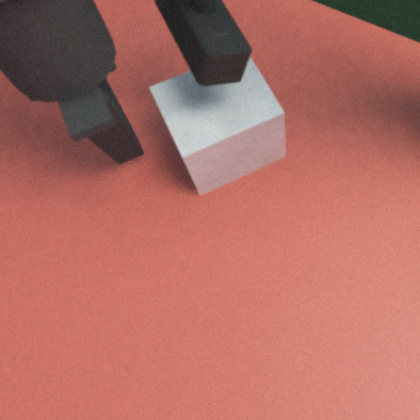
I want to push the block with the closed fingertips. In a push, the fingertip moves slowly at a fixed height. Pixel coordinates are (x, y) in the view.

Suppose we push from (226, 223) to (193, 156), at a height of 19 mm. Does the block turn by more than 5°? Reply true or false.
true
